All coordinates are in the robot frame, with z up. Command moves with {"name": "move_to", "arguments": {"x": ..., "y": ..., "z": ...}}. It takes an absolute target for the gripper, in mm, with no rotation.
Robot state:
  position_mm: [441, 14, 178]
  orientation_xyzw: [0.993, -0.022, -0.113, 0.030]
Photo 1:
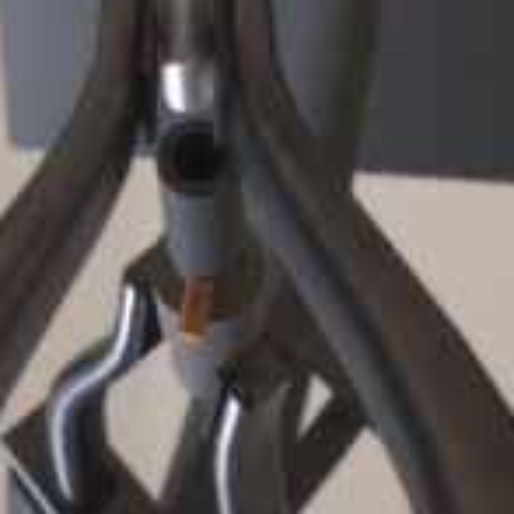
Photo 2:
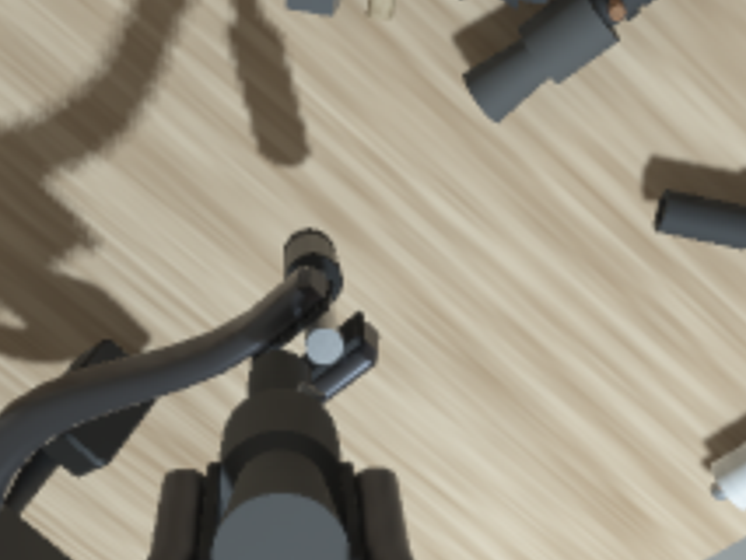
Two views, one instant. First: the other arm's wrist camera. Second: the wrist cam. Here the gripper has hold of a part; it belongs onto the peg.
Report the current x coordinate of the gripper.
441 mm
